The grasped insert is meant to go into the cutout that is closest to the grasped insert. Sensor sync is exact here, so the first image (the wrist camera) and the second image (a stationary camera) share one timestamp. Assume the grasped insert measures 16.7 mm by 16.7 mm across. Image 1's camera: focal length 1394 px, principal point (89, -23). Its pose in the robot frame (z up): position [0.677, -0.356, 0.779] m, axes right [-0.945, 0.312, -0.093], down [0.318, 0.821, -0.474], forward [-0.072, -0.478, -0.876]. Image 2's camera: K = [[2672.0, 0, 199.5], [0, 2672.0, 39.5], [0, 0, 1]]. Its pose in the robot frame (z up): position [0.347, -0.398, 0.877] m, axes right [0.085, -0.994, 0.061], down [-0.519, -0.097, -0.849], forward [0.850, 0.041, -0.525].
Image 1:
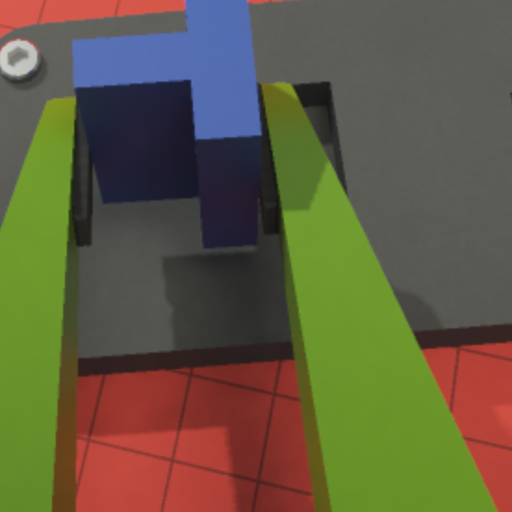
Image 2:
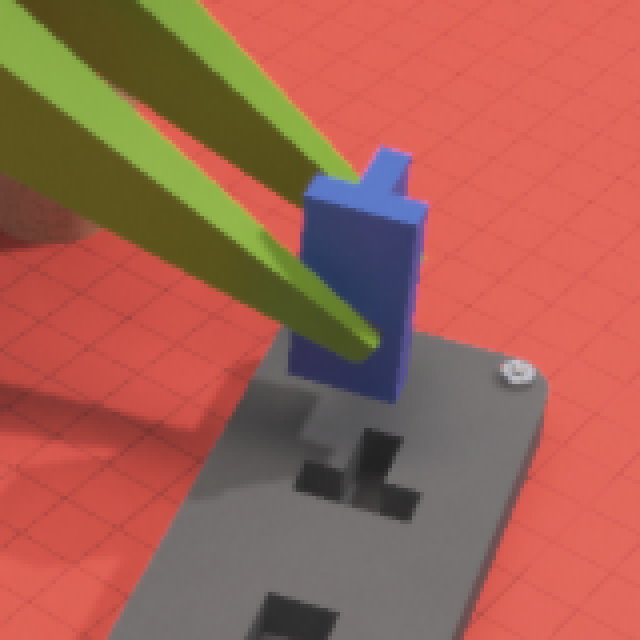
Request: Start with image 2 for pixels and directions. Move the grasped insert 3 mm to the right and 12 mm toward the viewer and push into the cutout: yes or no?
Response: Yes. It's already straight, so go ahead.
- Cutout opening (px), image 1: (266, 155)
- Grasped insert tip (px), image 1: (175, 178)
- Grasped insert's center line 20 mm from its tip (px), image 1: (168, 109)
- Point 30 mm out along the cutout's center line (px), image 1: (271, 49)
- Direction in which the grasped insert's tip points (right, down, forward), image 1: [0.09, 0.47, 0.88]
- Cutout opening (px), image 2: (367, 468)
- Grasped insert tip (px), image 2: (357, 357)
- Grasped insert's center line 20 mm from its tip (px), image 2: (370, 248)
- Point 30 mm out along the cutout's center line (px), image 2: (387, 306)
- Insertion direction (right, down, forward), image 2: [-0.06, 0.85, 0.52]
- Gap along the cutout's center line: 11 mm
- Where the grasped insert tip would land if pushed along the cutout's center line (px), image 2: (351, 413)
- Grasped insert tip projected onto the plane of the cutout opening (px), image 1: (179, 210)
